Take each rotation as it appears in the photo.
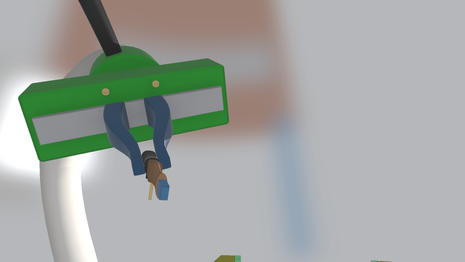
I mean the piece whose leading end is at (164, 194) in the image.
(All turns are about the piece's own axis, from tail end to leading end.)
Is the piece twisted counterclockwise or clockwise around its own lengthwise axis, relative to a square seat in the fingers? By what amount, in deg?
Clockwise, 18 degrees
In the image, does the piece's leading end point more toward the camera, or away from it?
Toward
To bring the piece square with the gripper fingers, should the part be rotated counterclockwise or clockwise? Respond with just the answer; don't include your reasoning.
Counterclockwise
